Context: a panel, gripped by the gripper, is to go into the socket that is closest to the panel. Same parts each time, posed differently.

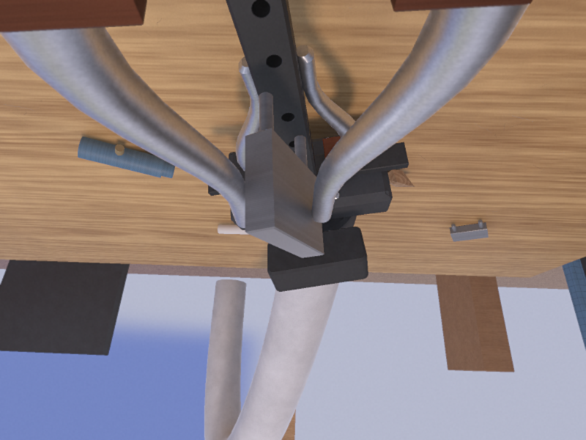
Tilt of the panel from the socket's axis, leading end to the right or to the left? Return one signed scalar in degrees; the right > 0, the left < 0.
1.8
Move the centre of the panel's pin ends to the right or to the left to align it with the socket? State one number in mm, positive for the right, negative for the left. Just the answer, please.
0
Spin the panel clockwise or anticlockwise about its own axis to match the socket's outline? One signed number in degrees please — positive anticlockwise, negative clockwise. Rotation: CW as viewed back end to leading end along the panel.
-15.6
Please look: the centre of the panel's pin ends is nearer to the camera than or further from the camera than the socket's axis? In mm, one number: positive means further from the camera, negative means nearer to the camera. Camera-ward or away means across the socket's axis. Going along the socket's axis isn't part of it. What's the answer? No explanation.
0
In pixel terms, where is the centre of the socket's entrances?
(281, 92)
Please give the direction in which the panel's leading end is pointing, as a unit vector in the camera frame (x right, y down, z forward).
[-0.05, -0.95, 0.31]

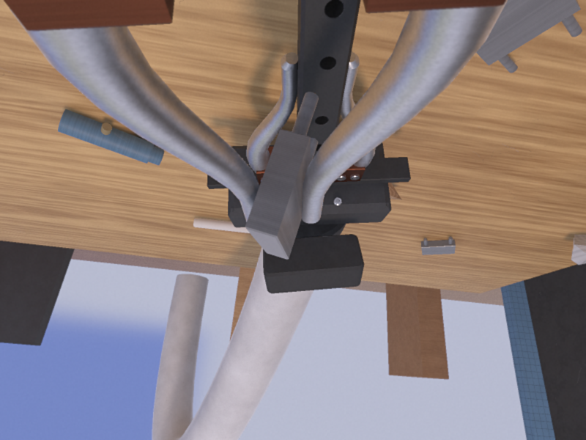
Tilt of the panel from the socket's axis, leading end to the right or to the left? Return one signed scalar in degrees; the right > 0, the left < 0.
20.9
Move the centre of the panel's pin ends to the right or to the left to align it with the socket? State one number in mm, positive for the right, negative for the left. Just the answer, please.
5
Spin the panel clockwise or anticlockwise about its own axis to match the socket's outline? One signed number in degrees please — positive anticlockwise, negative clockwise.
-2.5
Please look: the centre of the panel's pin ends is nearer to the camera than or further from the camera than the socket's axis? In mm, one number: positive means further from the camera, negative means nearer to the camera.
-2
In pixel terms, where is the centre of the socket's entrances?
(324, 95)
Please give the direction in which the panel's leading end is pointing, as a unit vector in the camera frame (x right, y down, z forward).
[0.30, -0.93, 0.23]

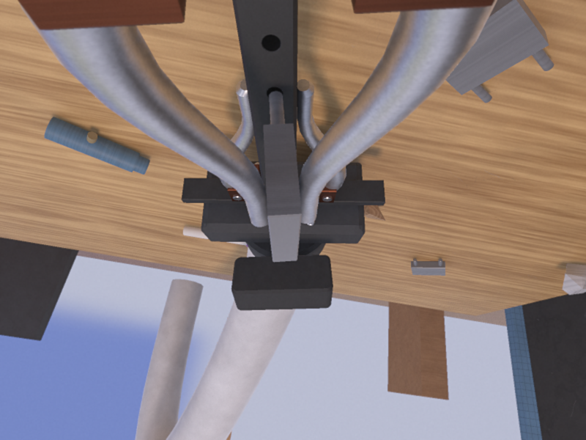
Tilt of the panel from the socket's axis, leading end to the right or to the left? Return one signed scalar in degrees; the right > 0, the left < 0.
-5.3
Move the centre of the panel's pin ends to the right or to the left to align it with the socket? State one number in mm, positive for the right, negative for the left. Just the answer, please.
0
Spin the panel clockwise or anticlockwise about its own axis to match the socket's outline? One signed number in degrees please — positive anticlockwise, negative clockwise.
1.3
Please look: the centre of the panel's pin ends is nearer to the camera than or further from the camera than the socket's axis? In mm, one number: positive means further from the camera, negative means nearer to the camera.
0
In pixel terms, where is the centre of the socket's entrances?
(276, 122)
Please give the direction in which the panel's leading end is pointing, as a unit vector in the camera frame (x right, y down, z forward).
[-0.07, -0.91, 0.41]
